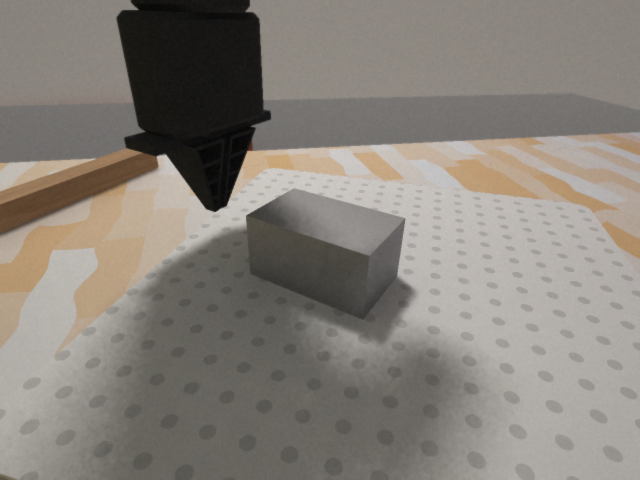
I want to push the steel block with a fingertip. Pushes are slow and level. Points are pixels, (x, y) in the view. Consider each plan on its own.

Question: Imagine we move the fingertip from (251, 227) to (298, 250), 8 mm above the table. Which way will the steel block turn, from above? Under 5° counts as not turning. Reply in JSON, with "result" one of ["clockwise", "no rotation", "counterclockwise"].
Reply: {"result": "no rotation"}

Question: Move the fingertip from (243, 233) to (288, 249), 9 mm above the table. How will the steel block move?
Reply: It slides along with almost no turn.

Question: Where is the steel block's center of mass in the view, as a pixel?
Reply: (324, 247)
